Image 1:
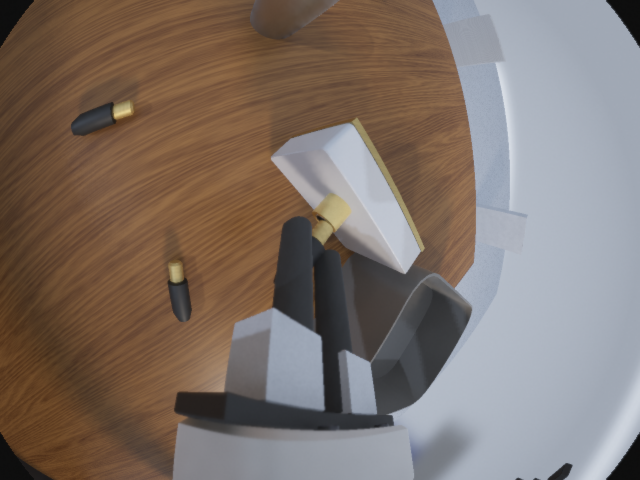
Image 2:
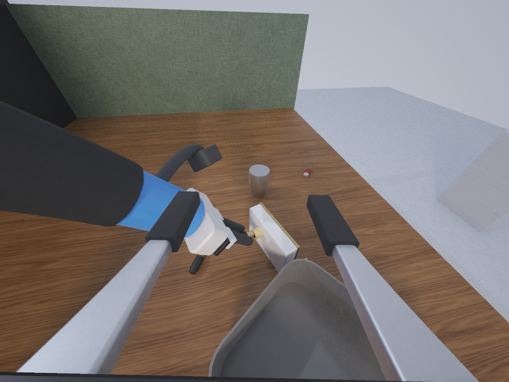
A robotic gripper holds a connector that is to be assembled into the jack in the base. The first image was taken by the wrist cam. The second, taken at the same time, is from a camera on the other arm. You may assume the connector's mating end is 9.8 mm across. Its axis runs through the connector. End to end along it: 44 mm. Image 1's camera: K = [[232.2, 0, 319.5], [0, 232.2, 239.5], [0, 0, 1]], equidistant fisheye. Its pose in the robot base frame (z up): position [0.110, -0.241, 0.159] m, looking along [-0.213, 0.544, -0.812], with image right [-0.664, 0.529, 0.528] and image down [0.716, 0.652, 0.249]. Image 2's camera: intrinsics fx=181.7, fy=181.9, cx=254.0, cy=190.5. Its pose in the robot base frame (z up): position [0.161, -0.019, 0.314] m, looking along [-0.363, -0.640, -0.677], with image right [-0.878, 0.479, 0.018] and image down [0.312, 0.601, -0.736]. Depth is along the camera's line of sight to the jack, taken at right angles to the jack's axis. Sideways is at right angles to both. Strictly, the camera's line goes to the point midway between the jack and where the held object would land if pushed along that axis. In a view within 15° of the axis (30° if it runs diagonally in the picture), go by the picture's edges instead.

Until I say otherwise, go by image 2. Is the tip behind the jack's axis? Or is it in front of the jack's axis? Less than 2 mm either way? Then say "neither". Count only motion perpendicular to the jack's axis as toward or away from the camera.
in front

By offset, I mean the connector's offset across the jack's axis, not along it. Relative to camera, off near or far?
Near
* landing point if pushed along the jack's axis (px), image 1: (328, 223)

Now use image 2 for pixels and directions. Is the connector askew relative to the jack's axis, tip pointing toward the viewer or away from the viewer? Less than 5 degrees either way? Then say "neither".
away
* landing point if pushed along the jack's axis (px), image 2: (253, 233)
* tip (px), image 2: (253, 233)
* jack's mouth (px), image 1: (323, 221)
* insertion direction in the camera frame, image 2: [0.85, -0.34, 0.39]
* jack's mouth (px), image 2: (253, 234)
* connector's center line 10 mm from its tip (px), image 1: (317, 237)

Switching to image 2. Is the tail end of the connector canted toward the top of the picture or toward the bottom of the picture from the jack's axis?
up

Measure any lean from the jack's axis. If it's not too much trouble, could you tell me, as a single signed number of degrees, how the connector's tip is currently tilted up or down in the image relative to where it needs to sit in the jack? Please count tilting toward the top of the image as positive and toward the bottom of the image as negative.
-9.7°
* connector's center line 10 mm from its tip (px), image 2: (247, 235)
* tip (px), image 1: (327, 224)
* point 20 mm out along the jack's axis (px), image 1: (301, 247)
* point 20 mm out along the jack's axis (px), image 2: (243, 240)
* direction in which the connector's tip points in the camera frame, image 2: [0.86, -0.13, 0.49]
